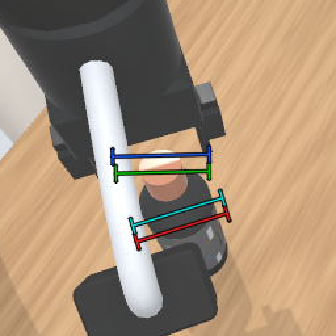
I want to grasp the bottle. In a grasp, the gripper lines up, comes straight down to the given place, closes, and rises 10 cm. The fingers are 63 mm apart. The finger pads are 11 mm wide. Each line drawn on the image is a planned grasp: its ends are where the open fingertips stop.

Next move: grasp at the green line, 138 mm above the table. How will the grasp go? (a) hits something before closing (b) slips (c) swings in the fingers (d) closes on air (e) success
e
